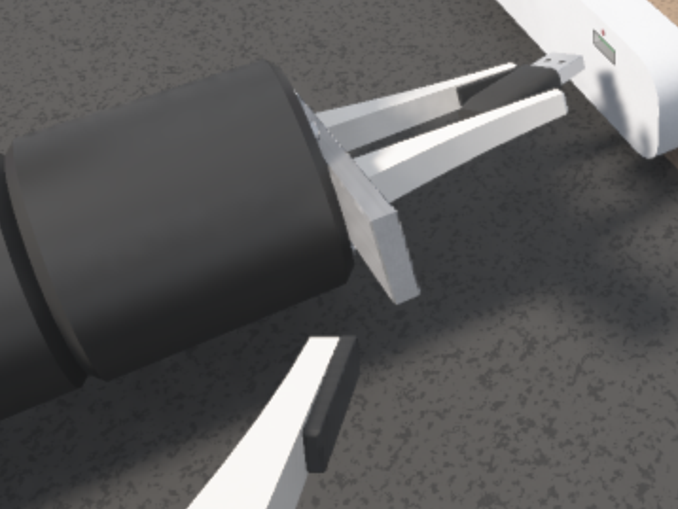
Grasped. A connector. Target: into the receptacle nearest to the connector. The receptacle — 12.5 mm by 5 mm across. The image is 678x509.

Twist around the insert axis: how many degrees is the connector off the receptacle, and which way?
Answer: 18°, counterclockwise
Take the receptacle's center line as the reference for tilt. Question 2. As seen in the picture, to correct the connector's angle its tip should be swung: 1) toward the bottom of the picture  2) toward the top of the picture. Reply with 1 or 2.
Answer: 1
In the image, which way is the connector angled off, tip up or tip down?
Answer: Tip up
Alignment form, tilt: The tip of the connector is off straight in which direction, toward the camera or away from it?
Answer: The tip is off straight by 21° away from the camera.
